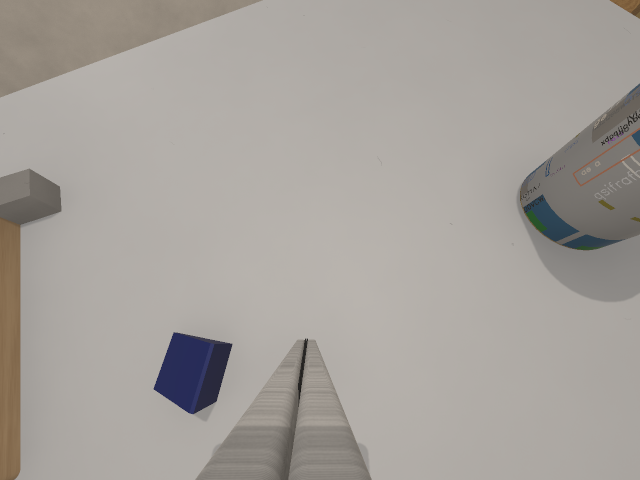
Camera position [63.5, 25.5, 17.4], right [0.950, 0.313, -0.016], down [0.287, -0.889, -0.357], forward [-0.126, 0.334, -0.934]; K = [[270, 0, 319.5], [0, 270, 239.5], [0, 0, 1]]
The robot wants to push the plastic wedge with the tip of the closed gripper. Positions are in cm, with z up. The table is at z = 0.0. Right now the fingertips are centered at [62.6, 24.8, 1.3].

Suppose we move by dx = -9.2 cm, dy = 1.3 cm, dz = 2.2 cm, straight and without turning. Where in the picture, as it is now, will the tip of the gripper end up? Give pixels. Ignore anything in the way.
[149, 268]

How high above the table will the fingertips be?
3.5 cm

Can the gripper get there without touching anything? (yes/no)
yes
